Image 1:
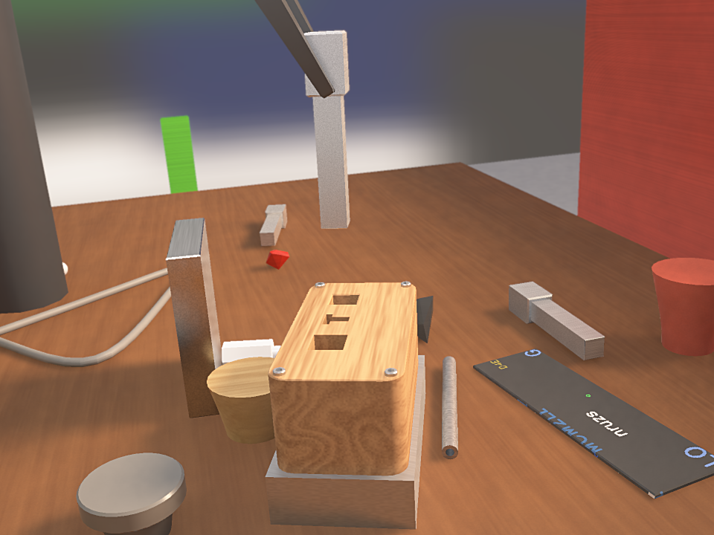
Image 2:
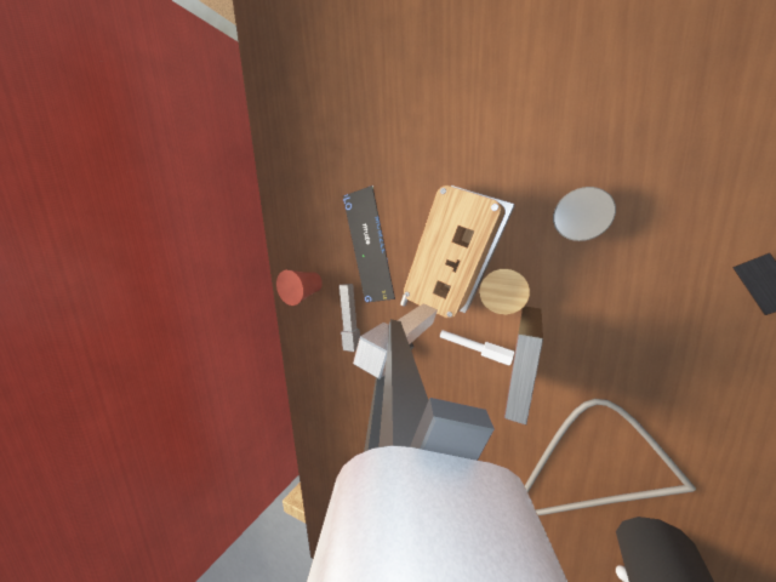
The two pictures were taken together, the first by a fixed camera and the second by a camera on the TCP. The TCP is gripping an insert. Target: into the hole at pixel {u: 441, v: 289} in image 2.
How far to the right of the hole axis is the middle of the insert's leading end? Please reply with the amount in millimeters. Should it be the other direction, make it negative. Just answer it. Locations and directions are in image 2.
0
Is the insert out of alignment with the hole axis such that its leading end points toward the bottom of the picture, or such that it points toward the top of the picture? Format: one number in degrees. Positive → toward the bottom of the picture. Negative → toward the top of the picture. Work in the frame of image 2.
0
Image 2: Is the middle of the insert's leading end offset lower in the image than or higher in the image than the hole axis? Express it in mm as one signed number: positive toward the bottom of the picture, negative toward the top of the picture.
14
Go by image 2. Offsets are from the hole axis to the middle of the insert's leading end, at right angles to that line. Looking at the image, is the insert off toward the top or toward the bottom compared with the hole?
It's off toward the bottom of the image.
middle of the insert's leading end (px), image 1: (335, 225)
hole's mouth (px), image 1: (344, 299)
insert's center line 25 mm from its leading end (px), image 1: (333, 178)
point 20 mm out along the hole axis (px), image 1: (341, 262)
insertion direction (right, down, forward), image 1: [0.06, 0.94, 0.33]
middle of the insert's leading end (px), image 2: (428, 313)
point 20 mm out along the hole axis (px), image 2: (435, 294)
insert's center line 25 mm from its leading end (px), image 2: (417, 321)
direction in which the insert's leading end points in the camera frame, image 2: [0.46, -0.22, 0.86]
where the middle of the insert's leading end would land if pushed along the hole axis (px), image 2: (440, 303)
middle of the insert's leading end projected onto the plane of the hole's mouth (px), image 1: (340, 290)
